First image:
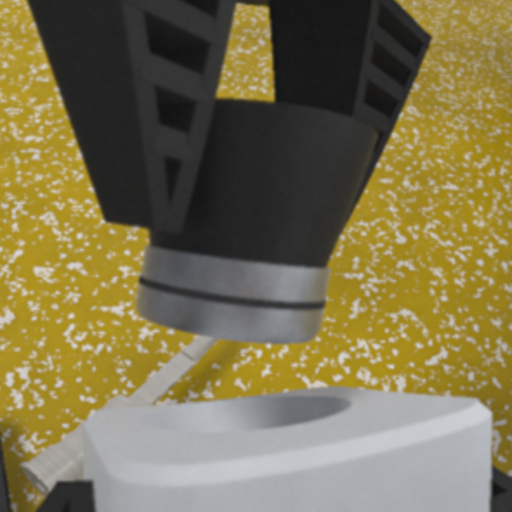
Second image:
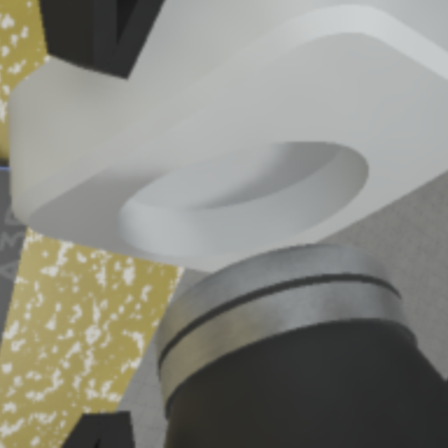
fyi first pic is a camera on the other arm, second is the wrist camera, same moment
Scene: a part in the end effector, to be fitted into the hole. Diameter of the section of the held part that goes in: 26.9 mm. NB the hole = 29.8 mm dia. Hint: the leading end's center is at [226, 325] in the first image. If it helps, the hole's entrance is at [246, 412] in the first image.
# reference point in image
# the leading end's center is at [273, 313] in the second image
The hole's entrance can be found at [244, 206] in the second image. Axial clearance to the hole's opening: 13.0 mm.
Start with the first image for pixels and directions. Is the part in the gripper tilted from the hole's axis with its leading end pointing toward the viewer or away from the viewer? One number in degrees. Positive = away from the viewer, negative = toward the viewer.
7
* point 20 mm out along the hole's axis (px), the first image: [240, 275]
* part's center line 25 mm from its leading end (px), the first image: [252, 153]
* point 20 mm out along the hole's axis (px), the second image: [276, 369]
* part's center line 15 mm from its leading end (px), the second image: [304, 429]
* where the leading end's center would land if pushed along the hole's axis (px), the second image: [252, 212]
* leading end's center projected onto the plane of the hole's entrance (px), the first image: [228, 413]
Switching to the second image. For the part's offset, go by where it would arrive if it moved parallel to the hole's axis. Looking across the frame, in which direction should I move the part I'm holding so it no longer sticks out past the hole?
To the left.
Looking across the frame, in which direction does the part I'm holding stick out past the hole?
To the right.
